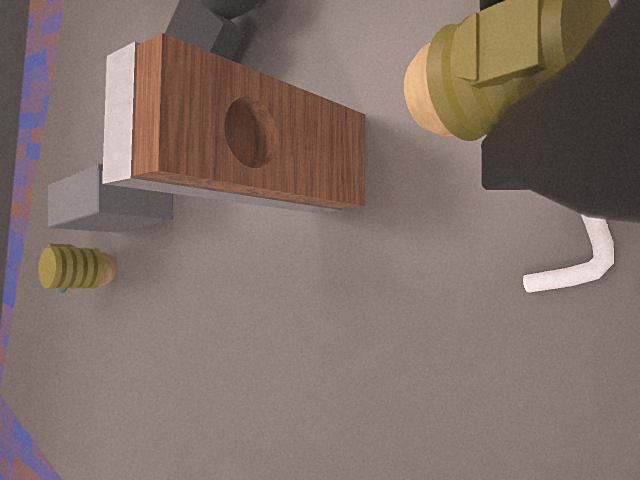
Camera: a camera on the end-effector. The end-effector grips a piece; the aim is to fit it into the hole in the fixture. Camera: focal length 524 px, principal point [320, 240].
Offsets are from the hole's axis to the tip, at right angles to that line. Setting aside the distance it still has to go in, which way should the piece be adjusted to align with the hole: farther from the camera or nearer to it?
Nearer
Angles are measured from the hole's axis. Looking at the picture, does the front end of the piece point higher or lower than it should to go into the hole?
lower
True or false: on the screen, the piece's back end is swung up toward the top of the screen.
True
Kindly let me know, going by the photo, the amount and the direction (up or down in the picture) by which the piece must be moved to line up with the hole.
Up, 0.7 mm
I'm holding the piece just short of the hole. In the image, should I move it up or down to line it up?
up
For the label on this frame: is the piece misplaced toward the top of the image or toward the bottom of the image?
Bottom
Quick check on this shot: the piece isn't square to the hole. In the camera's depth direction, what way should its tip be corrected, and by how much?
Toward the camera, 11°
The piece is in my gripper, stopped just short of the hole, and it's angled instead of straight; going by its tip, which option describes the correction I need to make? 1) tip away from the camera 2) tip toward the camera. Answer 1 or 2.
2
